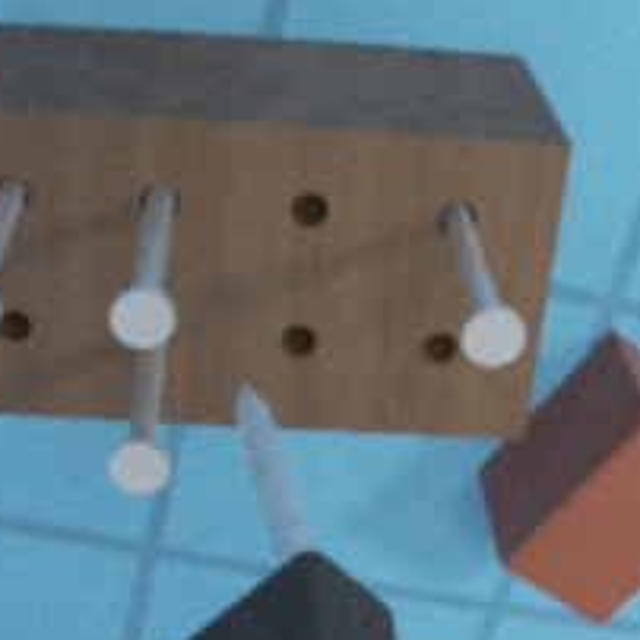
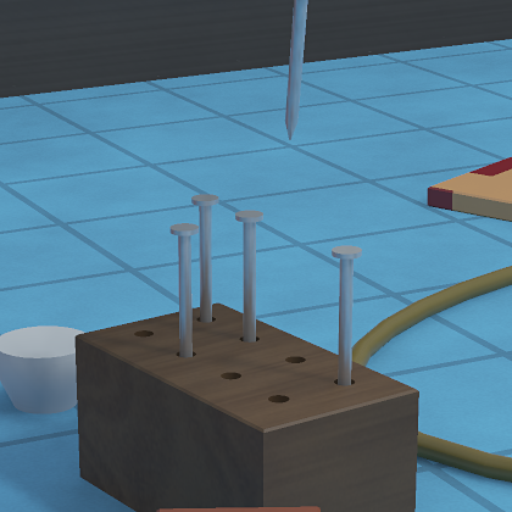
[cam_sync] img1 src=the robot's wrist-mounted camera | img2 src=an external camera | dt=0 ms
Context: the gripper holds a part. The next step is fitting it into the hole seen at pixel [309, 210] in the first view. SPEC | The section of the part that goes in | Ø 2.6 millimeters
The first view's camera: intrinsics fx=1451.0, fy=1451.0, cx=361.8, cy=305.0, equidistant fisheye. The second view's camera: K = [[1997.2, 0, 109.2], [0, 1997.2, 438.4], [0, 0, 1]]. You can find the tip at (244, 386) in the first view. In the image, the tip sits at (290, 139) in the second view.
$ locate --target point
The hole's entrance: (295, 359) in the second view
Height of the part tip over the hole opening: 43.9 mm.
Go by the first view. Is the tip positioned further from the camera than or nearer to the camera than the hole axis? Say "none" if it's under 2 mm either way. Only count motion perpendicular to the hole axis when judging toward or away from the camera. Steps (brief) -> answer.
The first view: tip at (244, 386), hole at (309, 210)
The second view: tip at (290, 139), hole at (295, 359)
Let g be the gap along the axis, d the offset away from the first view's camera, and s the offset to the right in the first view
s ≈ -6.6 mm
In the first view it looks 13.4 mm out along the axis: 0.4 g + 0.92 d + 0.05 s = 13.4
In the second view it looks 43.9 mm out along the axis: 0.94 g - 0.23 d - 0.25 s = 43.9
Solving: g = 43.9 mm, d = -4.2 mm
Answer: nearer

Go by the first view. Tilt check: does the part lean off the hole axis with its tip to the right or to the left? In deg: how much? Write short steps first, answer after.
Tip at (244, 386)
20 mm back along its center line: (291, 545)
If it were straight, that would be at (243, 536)
The difference has a component of 47.3 px to the right
At about 14.78 px/mm, that's 47.3 / 14.78 = 3.2 mm
Its back end leans asin(3.2 / 20) = 9° that way, so its tip points to the left
Answer: 9 degrees left

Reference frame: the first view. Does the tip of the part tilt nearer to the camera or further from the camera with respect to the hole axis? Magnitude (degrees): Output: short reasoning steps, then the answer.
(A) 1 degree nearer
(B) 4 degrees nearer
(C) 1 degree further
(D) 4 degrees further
If it were straight, the part would be seen about 30° from end-on
It's seen about 34° from end-on
Its back end leans 34 - 30 = 4° further from the camera, so its tip points nearer to the camera
Answer: B
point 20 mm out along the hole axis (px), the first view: (316, 294)
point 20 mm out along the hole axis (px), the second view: (296, 265)
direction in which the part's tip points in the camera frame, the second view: [-0.03, 0.85, 0.52]
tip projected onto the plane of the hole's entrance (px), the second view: (288, 347)
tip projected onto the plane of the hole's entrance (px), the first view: (246, 176)

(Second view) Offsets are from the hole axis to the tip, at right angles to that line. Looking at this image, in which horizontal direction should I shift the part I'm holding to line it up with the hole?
To the right.

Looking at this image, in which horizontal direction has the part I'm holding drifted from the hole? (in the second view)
To the left.
